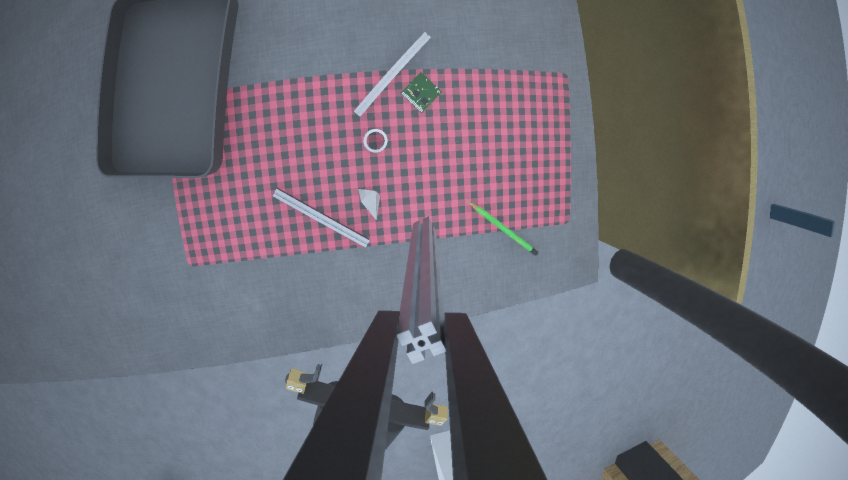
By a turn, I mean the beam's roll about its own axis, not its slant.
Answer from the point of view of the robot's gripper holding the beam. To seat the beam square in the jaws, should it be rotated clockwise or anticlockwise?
Clockwise
